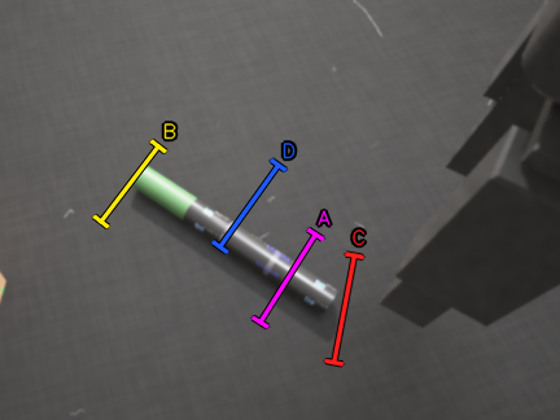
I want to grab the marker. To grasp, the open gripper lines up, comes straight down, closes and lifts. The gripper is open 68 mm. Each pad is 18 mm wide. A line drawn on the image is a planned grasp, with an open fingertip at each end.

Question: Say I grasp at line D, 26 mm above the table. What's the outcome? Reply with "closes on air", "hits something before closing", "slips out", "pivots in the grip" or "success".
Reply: closes on air
